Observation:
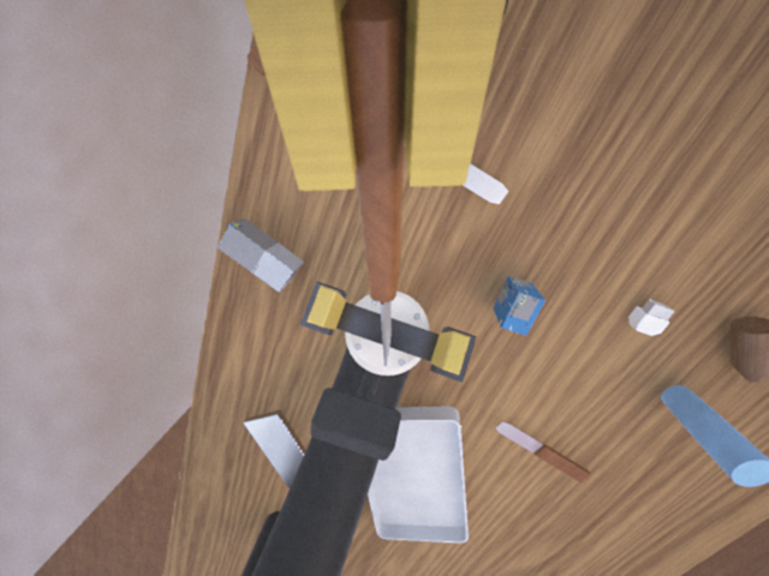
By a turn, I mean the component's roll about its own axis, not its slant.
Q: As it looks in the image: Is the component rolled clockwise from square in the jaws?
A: Yes
